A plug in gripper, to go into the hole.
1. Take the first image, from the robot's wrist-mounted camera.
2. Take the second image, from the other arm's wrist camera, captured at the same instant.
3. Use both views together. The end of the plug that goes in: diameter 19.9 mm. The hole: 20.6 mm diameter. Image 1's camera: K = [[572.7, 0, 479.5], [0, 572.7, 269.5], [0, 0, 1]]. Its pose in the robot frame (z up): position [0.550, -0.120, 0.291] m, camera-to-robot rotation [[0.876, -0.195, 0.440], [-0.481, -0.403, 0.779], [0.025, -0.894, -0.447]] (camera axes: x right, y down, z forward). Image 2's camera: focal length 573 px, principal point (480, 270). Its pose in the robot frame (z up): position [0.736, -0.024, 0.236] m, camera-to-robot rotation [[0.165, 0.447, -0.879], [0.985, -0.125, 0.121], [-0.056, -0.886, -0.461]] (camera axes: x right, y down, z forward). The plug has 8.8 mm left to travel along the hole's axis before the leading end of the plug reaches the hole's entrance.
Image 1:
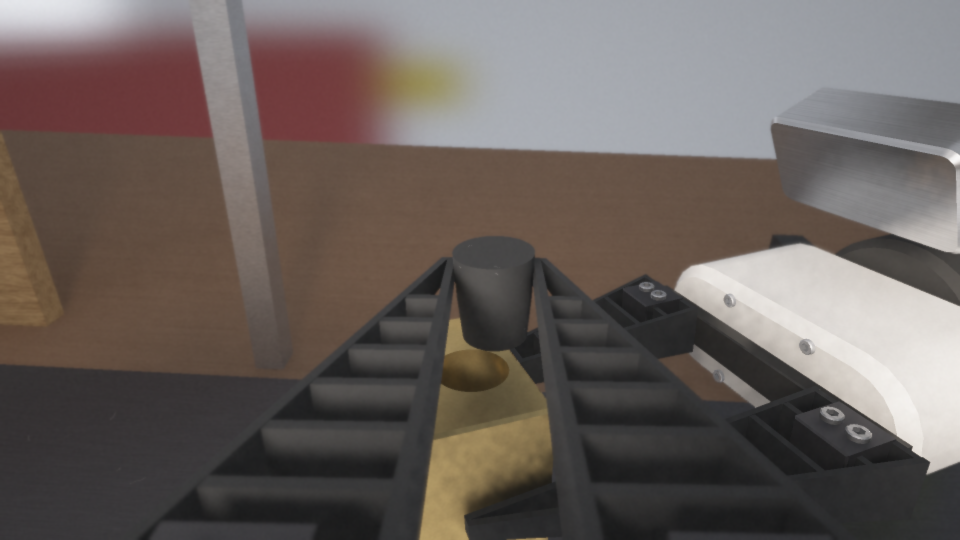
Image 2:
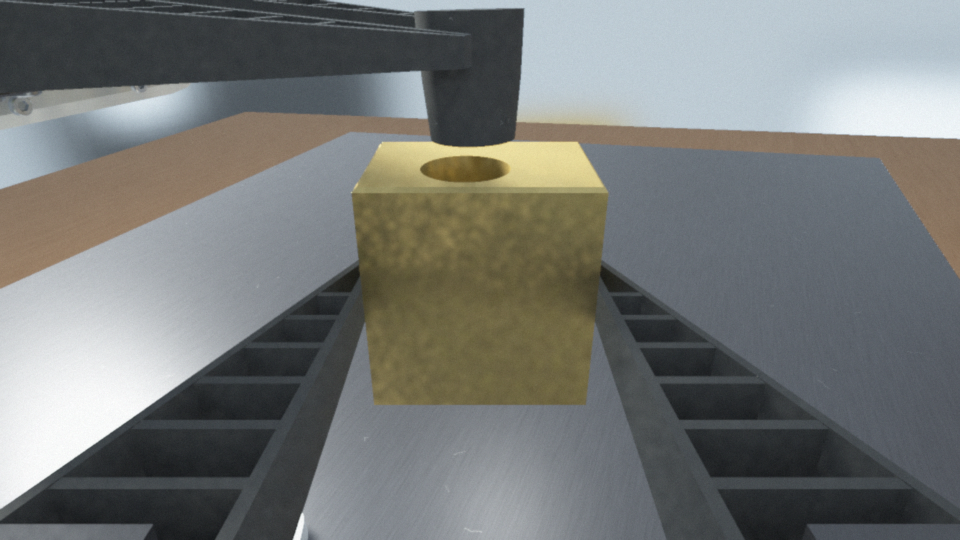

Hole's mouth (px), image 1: (471, 369)
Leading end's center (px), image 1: (494, 333)
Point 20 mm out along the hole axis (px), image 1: (470, 303)
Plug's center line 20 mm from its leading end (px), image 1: (493, 267)
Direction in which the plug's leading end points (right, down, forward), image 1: [0.02, 0.90, 0.43]
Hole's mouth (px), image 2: (465, 168)
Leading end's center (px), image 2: (473, 137)
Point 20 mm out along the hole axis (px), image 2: (464, 76)
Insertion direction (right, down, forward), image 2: [0.00, 0.89, 0.46]
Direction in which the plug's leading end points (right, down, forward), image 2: [0.02, 0.90, 0.42]
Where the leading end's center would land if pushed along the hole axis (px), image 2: (473, 178)
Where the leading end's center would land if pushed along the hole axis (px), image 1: (494, 361)

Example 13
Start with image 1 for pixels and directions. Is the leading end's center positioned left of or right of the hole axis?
Right

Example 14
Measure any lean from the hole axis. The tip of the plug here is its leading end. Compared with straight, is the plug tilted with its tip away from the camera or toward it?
It's tilted with its tip away from the camera.

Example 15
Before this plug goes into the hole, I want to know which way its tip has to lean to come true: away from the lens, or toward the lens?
Toward the lens

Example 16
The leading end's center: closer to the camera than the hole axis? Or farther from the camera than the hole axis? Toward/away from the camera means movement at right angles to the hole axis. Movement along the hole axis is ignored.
Farther

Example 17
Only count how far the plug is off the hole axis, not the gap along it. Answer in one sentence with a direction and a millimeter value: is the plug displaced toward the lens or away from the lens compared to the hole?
It is displaced 4 mm away from the lens.
